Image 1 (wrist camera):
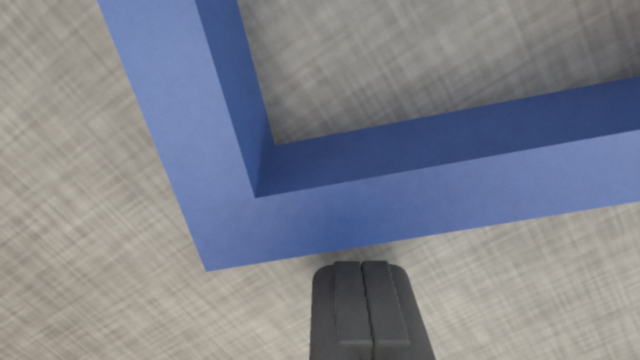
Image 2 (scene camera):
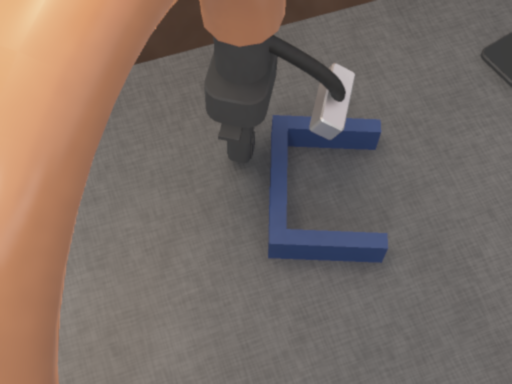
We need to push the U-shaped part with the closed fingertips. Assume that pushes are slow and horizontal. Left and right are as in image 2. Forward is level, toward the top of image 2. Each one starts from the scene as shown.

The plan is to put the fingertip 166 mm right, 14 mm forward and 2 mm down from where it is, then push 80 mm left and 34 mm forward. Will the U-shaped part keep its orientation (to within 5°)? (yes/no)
no

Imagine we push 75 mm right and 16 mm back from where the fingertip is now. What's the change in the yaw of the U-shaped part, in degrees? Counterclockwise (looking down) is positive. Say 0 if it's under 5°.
-24

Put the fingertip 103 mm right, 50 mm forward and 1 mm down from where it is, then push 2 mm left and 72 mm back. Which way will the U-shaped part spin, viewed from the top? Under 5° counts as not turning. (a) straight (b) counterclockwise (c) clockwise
c

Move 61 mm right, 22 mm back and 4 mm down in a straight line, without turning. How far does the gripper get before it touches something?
About 19 mm

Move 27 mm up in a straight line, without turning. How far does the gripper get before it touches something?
All the way

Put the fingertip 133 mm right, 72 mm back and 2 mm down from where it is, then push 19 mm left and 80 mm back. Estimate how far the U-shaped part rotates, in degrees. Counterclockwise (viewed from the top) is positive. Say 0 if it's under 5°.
-24

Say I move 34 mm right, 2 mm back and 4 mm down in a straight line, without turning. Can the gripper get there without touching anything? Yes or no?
No

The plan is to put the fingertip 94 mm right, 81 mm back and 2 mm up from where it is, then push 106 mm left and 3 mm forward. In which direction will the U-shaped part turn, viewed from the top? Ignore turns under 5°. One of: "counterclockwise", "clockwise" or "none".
clockwise

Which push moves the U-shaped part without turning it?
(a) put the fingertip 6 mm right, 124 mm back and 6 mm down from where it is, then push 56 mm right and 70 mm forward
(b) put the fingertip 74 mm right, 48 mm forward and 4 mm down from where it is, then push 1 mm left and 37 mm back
(b)
